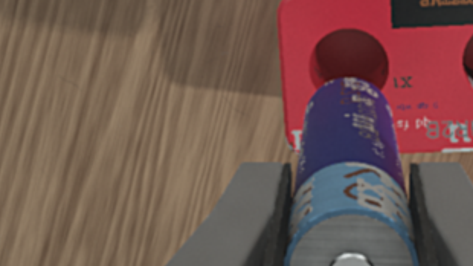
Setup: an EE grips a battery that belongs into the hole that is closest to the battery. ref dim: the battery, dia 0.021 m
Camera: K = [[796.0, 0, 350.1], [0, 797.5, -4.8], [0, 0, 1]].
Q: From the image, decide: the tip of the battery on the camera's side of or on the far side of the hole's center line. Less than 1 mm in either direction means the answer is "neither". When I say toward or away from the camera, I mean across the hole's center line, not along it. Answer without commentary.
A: Far side
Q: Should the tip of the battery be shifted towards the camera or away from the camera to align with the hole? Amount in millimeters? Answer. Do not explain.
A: 4.1 mm towards
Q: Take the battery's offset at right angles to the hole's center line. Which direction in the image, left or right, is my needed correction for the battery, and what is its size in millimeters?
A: Left, 1.0 mm
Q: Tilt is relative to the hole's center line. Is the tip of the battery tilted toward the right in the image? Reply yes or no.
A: no
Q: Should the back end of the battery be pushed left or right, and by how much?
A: Left, 2°
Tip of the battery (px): [348, 119]
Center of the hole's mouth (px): [349, 67]
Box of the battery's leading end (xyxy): [304, 77, 392, 161]
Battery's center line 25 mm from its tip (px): [349, 159]
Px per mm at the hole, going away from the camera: 3.5
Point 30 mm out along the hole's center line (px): [345, 100]
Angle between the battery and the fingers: 1 degree
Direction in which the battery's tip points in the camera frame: [-0.01, -0.18, 0.98]
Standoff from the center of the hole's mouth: 31.4 mm
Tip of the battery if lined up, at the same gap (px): [345, 102]
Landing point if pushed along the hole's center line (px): [351, 82]
